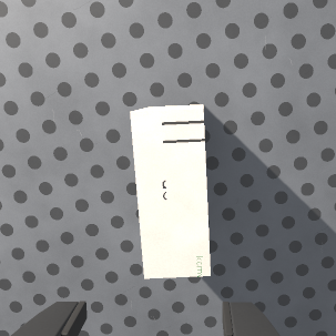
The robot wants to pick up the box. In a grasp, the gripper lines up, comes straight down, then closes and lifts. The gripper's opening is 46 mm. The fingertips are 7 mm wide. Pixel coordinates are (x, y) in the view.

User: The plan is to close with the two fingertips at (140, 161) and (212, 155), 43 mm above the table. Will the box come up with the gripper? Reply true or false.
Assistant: true
